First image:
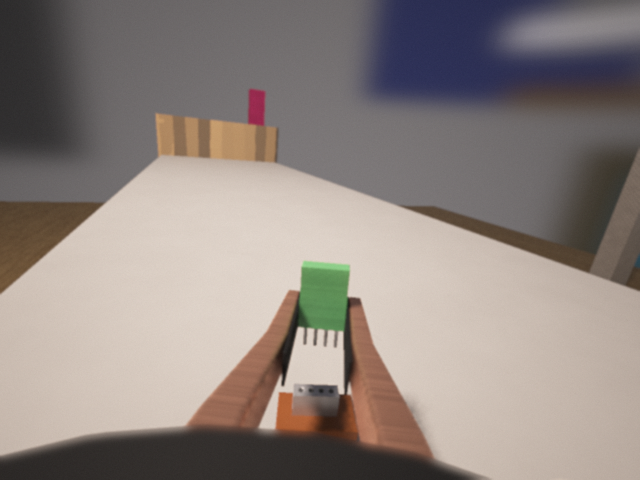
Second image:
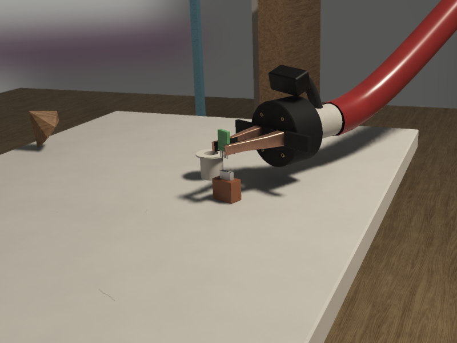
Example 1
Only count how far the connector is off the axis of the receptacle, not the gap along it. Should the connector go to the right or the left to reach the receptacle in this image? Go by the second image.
The right
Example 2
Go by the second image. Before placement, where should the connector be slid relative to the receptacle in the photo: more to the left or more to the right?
It should be slid more to the right.
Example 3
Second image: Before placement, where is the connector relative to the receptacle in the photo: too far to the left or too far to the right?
It's too far to the left.
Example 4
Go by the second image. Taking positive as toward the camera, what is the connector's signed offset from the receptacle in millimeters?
+2 mm
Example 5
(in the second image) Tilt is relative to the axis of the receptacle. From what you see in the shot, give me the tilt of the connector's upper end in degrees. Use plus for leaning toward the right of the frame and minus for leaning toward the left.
2°
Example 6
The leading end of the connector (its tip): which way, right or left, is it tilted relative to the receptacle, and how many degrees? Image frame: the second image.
Left, 2°
